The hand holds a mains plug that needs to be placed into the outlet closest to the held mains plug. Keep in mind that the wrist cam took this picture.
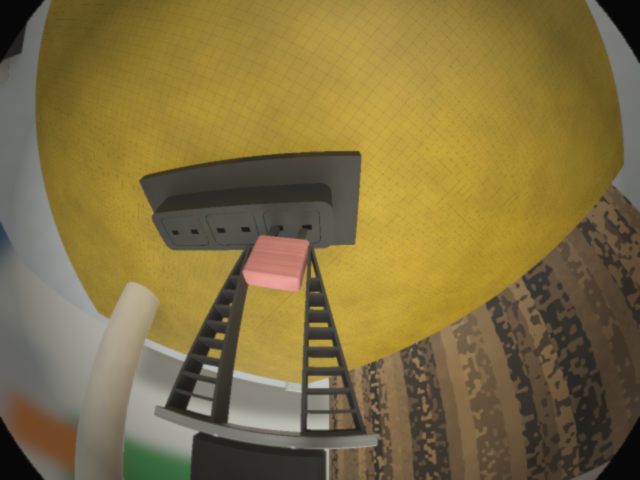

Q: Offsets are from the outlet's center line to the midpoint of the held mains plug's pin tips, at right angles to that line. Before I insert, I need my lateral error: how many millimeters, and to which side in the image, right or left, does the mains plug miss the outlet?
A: 2.0 mm, left
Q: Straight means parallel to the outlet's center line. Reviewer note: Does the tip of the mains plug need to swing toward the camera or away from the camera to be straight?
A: The tip needs to swing 2.6° away from the camera.
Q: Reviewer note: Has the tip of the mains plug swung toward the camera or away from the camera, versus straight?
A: The tip has swung 2.6° toward the camera.
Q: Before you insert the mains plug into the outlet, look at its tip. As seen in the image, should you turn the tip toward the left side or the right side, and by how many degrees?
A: The left side, 7.6 degrees
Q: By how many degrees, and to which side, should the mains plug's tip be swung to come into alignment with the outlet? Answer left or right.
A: 7.6 degrees, left
